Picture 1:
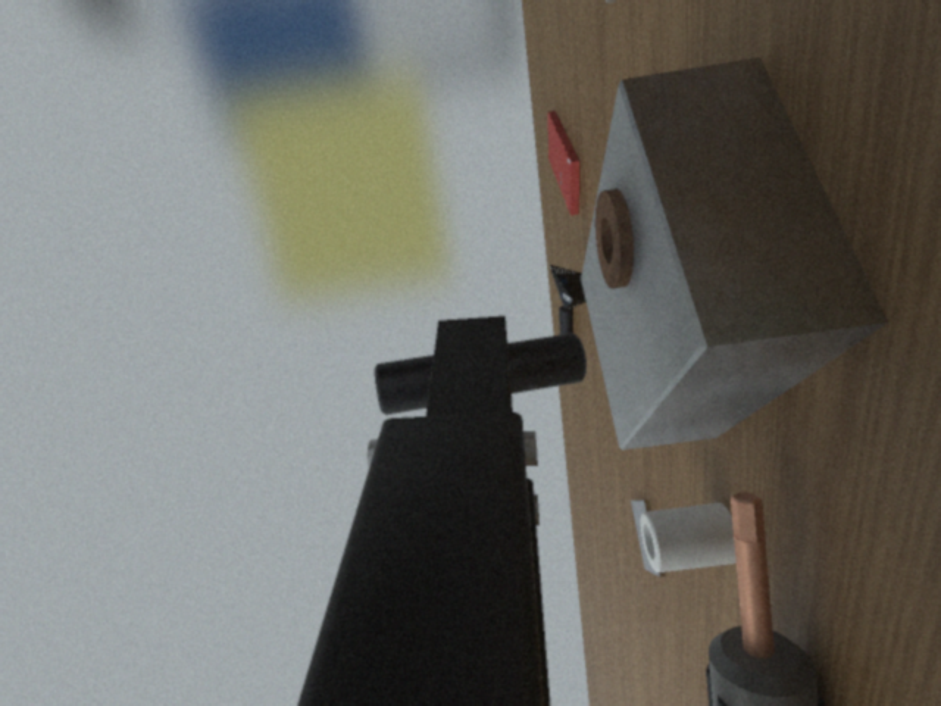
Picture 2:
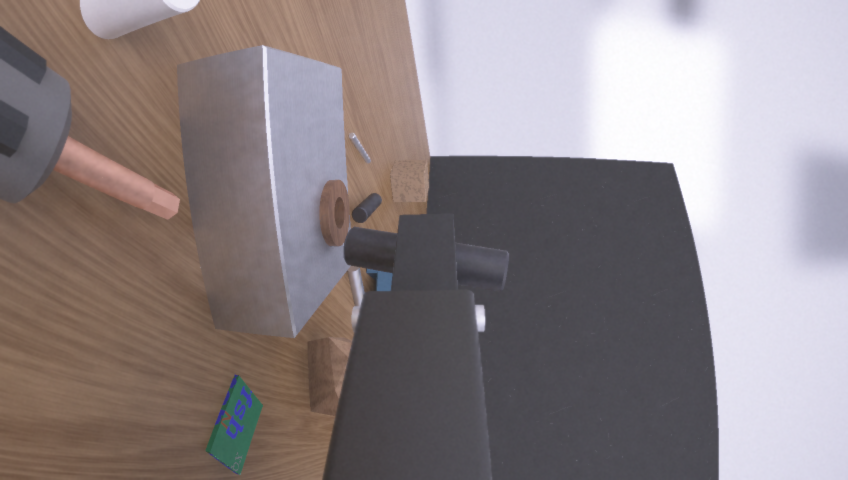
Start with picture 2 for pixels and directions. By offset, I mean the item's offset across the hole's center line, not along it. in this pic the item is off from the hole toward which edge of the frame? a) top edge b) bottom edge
b
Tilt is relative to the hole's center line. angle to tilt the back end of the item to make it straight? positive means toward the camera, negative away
-2°
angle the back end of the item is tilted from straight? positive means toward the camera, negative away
+2°
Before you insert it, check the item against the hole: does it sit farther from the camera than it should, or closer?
Closer
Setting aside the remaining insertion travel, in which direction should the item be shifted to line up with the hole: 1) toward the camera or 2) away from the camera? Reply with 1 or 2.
2
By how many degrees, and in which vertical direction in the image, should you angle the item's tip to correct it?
8° down
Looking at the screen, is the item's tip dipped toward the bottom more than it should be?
No
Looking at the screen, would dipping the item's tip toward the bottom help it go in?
Yes
